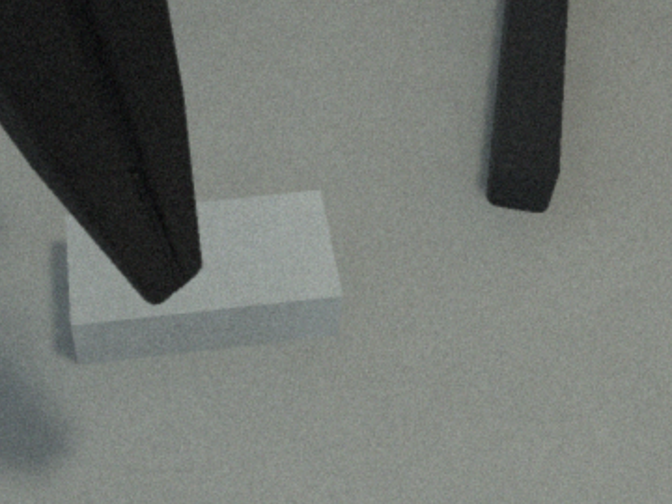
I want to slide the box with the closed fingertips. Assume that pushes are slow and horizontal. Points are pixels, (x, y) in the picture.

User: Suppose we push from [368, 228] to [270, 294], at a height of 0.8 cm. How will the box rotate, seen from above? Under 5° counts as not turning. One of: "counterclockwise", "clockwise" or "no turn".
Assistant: clockwise
